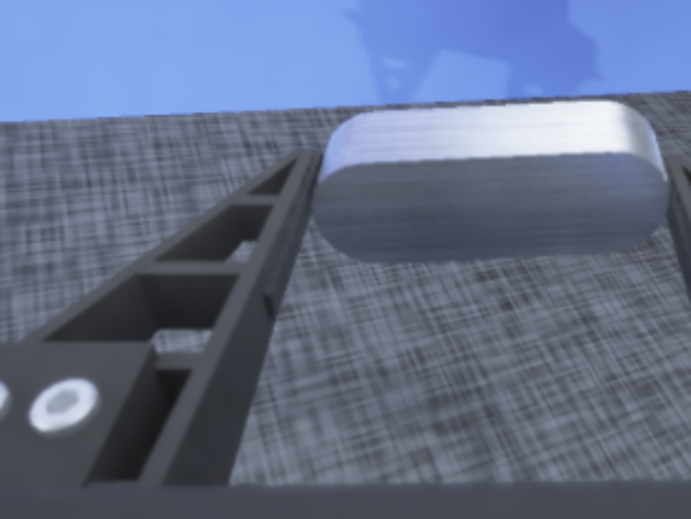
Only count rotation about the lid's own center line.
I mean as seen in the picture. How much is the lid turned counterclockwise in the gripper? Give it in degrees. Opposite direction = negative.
+5
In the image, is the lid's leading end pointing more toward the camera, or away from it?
Away
